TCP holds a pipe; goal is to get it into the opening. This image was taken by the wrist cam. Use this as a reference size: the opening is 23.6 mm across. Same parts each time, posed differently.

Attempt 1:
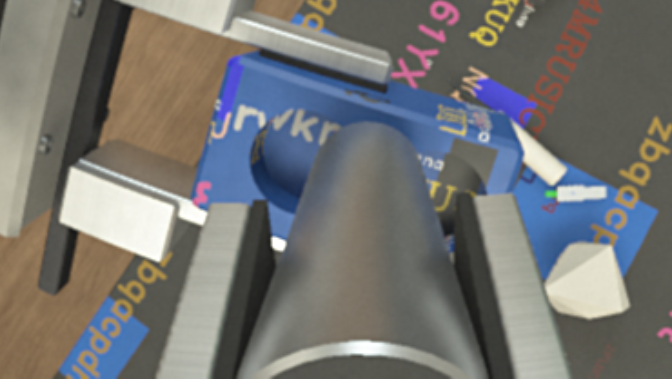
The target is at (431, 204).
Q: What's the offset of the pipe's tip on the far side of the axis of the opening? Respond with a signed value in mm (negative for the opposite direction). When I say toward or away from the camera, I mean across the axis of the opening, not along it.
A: -5

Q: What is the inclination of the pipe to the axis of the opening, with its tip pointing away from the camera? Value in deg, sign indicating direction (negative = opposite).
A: 2

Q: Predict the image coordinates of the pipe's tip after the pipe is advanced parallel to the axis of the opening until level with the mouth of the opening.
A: (370, 167)

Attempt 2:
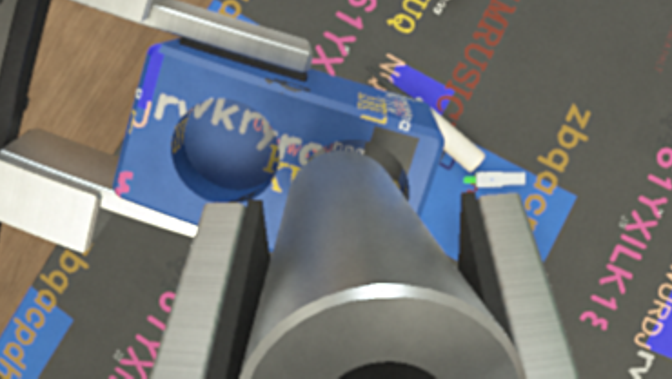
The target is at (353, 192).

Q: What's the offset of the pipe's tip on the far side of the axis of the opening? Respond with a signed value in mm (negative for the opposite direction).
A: 0

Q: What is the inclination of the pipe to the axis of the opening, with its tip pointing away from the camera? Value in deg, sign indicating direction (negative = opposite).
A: 8

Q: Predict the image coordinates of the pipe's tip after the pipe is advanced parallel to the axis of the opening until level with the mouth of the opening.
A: (343, 193)

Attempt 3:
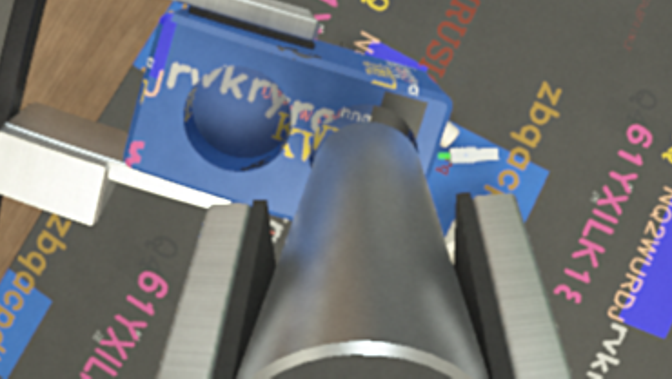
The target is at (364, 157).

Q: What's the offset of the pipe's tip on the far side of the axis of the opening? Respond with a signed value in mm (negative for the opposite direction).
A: 1

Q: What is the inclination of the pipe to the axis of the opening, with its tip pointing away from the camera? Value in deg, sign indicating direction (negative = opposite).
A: 3

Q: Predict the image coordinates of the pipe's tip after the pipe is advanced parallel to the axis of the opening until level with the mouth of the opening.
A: (364, 159)

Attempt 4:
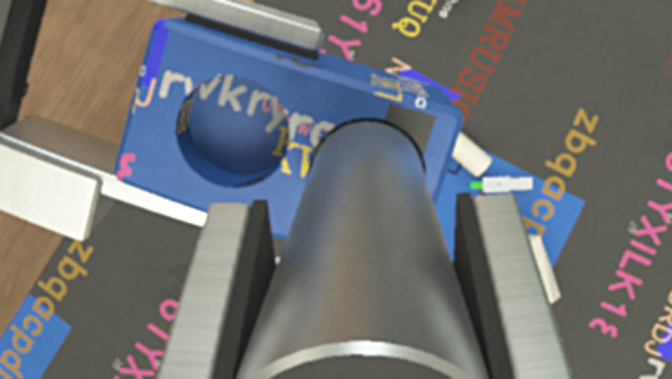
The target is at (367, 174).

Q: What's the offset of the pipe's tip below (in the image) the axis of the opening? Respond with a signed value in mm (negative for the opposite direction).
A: 0

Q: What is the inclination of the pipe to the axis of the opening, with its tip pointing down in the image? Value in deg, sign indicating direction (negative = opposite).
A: 0

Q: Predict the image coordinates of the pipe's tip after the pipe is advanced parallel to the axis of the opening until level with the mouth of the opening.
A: (367, 174)

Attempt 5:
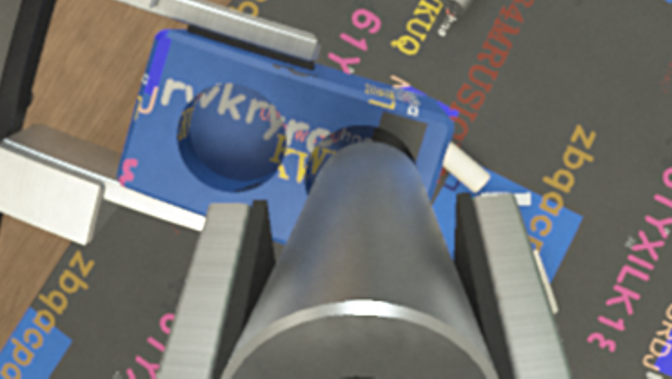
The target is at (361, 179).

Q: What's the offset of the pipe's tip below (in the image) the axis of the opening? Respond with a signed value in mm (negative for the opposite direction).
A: 2

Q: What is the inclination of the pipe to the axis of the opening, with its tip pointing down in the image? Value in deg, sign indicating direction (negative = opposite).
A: 3

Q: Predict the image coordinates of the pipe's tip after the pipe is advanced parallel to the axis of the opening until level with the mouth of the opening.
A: (369, 189)

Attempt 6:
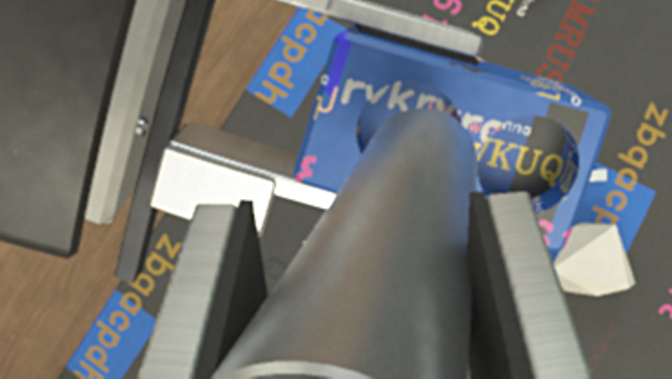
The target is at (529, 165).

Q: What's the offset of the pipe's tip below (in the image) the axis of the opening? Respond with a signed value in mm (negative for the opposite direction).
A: -6

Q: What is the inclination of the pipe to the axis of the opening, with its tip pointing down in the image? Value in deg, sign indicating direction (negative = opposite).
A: -3

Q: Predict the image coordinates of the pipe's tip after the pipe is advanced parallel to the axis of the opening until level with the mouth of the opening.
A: (421, 142)
